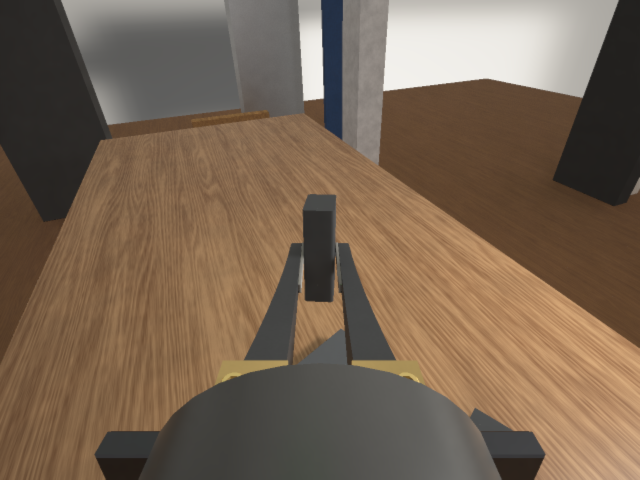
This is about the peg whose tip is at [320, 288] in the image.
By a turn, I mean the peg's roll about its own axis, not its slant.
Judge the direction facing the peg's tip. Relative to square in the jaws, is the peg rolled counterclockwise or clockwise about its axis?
counterclockwise
